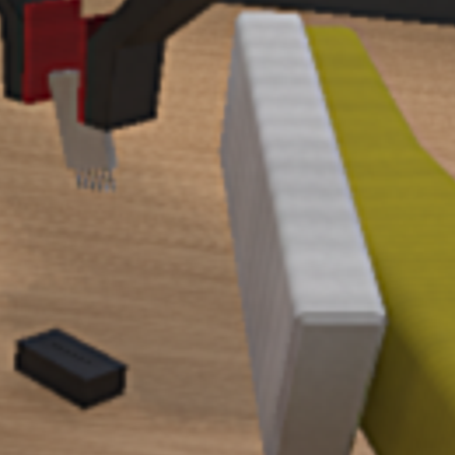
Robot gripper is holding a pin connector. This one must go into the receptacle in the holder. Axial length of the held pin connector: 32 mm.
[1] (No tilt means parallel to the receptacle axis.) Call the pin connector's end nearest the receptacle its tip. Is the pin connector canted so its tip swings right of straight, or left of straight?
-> Right
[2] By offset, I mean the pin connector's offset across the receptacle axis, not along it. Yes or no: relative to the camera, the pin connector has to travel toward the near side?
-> Yes
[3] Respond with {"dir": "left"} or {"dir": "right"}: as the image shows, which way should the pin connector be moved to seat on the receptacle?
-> {"dir": "left"}
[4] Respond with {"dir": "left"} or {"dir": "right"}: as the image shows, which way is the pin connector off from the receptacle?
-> {"dir": "right"}
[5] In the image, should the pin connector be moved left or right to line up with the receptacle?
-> Left
